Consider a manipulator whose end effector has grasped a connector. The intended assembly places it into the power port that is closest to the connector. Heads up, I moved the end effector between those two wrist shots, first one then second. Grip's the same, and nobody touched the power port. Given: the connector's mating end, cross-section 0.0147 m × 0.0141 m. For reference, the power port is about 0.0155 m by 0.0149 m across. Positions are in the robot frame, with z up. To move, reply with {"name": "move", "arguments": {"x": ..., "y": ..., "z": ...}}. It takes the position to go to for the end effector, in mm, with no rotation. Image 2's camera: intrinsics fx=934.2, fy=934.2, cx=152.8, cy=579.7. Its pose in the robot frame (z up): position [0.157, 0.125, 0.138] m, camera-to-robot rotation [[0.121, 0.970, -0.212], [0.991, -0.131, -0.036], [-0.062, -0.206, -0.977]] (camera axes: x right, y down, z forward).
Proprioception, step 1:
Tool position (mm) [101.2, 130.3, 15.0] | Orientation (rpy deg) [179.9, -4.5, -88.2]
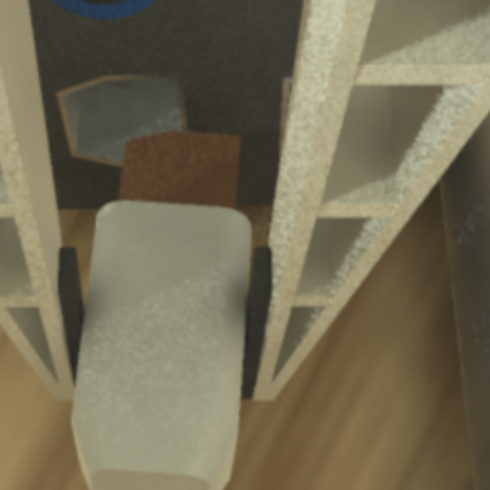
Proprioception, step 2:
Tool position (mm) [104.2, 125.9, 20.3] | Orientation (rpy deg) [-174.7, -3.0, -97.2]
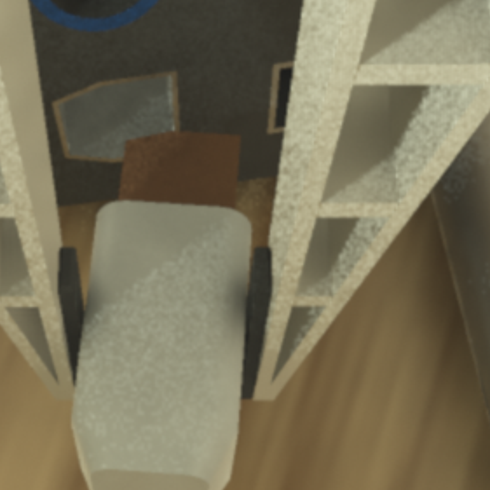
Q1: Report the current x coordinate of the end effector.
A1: 104.2

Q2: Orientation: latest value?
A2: [-174.7, -3.0, -97.2]
